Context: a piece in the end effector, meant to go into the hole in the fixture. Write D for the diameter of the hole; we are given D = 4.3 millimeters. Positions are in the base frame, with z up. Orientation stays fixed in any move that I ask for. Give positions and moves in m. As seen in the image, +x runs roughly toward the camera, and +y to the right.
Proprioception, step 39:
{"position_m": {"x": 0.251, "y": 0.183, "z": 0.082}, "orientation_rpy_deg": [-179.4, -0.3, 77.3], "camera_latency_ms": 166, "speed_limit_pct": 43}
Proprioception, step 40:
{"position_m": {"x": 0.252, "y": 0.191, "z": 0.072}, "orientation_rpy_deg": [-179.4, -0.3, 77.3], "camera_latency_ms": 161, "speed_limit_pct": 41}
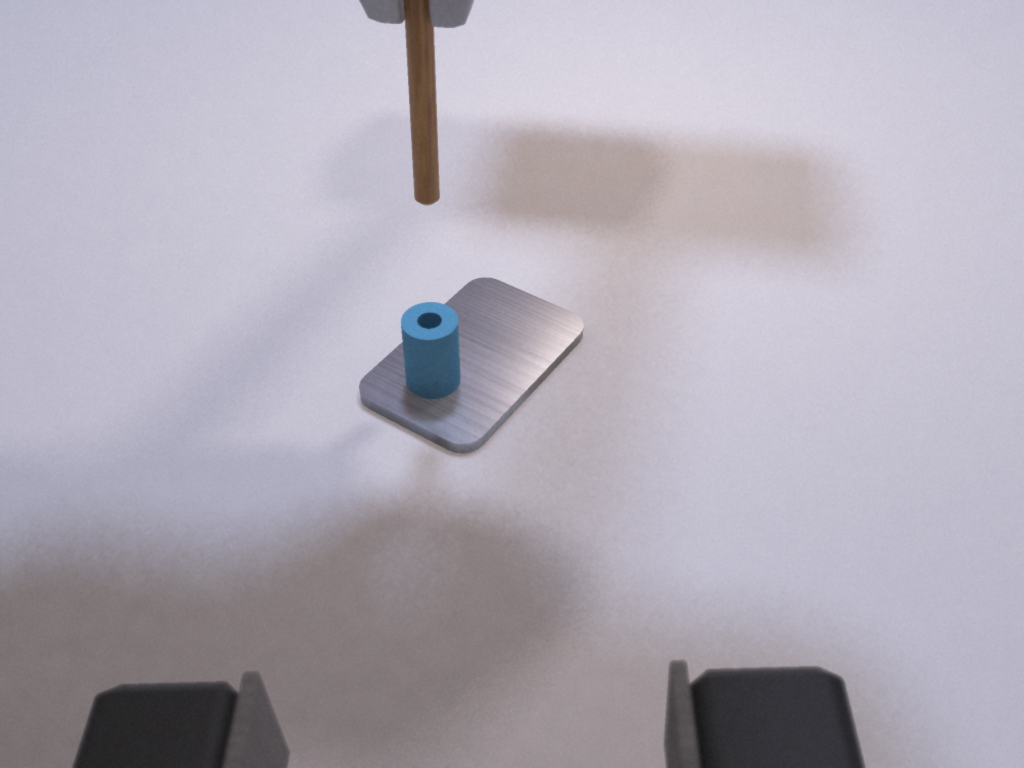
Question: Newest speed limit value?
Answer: 41%

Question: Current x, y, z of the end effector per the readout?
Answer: {"x": 0.252, "y": 0.191, "z": 0.072}
